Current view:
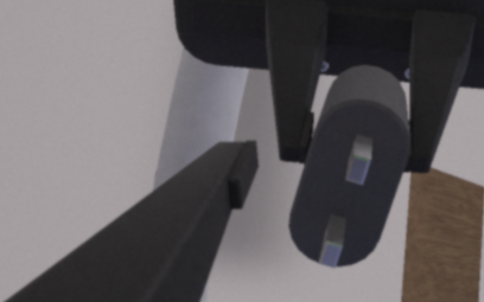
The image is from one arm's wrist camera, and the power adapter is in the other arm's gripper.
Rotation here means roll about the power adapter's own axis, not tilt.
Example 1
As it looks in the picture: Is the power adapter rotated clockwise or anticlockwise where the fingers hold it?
Clockwise

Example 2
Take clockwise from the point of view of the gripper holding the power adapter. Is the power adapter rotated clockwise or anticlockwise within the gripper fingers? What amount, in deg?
13 degrees anticlockwise

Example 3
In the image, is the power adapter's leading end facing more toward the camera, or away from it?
Toward

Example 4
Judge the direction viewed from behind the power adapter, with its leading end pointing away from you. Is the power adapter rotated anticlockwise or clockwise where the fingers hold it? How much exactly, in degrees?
13 degrees anticlockwise

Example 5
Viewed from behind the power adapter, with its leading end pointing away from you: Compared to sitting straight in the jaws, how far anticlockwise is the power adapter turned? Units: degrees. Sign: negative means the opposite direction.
13
